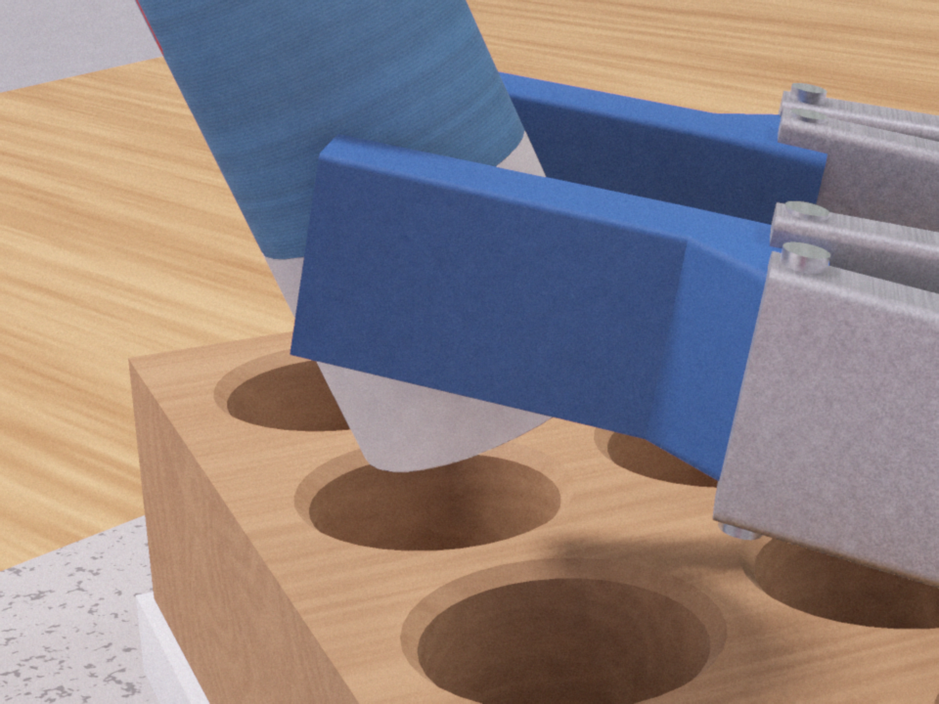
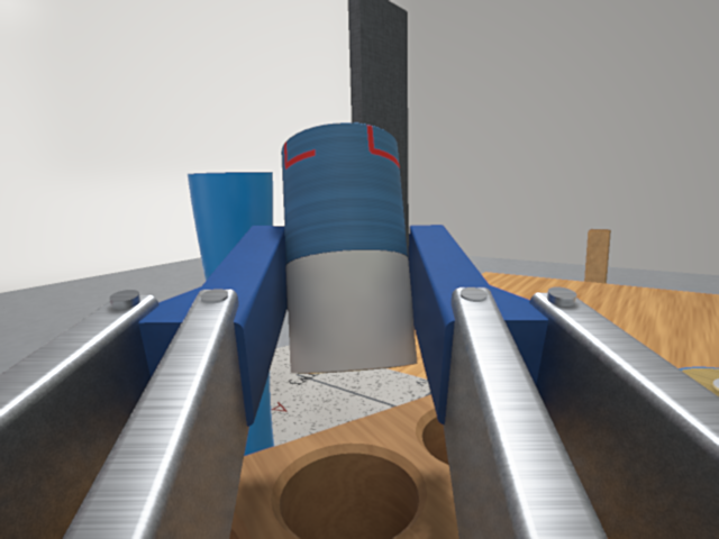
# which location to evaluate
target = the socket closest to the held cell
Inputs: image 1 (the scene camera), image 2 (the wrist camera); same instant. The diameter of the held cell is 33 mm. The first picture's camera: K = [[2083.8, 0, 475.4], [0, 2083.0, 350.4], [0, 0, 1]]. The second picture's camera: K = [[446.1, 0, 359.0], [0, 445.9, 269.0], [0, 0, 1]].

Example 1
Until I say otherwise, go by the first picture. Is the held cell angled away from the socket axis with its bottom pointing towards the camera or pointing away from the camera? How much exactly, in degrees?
towards, 0.7°

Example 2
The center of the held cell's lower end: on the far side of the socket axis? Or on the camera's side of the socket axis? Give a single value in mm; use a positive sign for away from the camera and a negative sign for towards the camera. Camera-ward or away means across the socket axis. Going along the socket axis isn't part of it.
3

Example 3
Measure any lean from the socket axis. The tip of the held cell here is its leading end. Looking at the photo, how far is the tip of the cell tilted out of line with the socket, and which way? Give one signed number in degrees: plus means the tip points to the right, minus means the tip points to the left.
21.8°

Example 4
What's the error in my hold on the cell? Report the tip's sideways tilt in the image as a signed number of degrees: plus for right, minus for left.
21.8°
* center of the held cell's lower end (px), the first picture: (492, 398)
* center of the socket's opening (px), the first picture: (562, 629)
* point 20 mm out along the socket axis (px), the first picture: (558, 478)
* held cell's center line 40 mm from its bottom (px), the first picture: (346, 93)
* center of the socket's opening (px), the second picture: (349, 487)
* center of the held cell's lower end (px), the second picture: (354, 368)
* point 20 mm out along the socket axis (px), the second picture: (346, 416)
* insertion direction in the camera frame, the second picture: [0.03, 0.98, 0.20]
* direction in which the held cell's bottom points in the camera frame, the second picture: [0.07, 0.98, -0.18]
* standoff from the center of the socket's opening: 29 mm
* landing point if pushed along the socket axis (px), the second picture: (357, 468)
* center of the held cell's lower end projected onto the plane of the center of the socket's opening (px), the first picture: (501, 618)

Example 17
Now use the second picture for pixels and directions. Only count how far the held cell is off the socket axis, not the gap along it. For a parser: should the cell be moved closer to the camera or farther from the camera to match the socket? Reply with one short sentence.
It should be moved closer to the camera.

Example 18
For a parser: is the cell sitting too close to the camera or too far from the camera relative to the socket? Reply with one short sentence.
It is too far from the camera.
